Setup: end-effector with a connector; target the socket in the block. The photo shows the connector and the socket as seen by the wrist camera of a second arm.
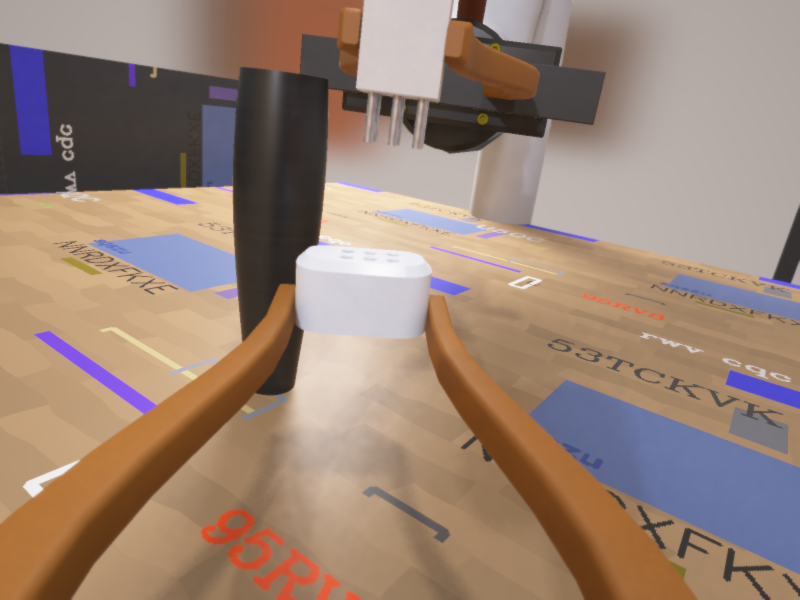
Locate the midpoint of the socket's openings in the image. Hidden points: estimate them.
[370, 255]
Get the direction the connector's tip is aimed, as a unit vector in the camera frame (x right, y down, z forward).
[-0.13, 0.94, 0.32]
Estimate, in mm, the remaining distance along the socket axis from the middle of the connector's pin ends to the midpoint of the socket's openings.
24.2 mm
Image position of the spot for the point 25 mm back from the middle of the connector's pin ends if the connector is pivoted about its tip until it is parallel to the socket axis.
[404, 12]
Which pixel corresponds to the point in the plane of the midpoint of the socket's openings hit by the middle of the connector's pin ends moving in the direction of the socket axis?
[384, 255]
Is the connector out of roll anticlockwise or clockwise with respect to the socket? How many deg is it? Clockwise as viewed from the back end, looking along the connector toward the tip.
clockwise, 8.6°
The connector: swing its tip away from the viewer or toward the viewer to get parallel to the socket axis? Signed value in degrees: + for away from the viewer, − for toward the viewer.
1.1
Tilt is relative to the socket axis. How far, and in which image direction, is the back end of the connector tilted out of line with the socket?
2.1° to the right
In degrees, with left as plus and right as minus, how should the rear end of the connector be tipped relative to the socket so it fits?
+2.1°
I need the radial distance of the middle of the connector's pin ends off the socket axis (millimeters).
3.5 mm
